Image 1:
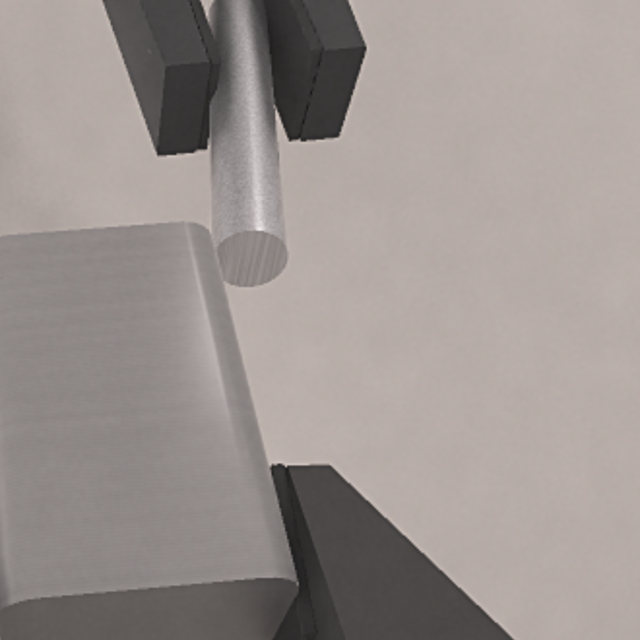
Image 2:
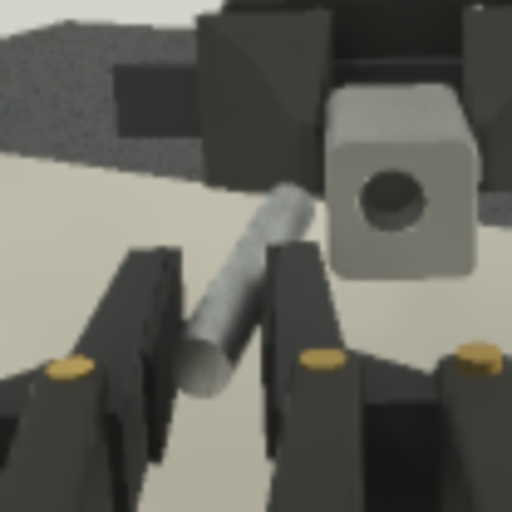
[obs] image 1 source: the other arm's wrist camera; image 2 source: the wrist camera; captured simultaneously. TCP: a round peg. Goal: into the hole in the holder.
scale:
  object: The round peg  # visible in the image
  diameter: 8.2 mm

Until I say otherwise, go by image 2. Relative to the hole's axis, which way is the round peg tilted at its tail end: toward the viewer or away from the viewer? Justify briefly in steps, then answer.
Tip at (289, 209)
50 mm back along its center line: (200, 364)
If it were straight, that would be at (271, 336)
The difference has a component of 31.3 px away from the viewer
At about 7.74 px/mm, that's 31.3 / 7.74 = 4.0 mm
Its tail end leans asin(4.0 / 50) = 5° that way, so its tip points toward the viewer
=> away

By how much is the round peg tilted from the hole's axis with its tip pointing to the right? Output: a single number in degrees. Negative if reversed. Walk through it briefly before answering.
Tip at (289, 209)
50 mm back along its center line: (200, 364)
If it were straight, that would be at (271, 336)
The difference has a component of 71.9 px to the left
At about 8.4 px/mm, that's 71.9 / 8.4 = 8.6 mm
Its tail end leans asin(8.6 / 50) = 10° that way, so its tip points to the right
=> 10

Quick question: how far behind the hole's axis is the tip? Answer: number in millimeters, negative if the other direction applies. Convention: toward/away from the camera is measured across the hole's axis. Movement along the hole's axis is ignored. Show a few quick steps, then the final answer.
Image 2: tip at (289, 209), hole at (392, 202)
Image 1: tip at (249, 259), hole at (107, 293)
Let g be the gap along the axis, d the offset away from image 2's camera, and s the offset to the right in image 2
s ≈ -16.2 mm
In image 2 it looks -1.0 mm out along the axis: 0.3 g + 0.95 d + 0.13 s = -1.0
In image 1 it looks 1.0 mm out along the axis: 0.75 g - 0.66 d + 0.07 s = 1.0
Solving: g = 3.0 mm, d = 0.2 mm
=> 0.2
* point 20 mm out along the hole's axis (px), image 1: (87, 167)
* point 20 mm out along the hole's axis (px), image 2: (397, 243)
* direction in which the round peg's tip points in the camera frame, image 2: [0.20, -0.37, 0.91]
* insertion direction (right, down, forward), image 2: [0.03, -0.30, 0.95]
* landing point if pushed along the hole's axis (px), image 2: (289, 203)
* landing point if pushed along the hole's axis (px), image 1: (255, 280)

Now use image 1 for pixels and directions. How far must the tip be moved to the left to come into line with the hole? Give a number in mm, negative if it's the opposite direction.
15.8

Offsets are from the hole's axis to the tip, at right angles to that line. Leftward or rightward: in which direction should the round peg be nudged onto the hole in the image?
Leftward
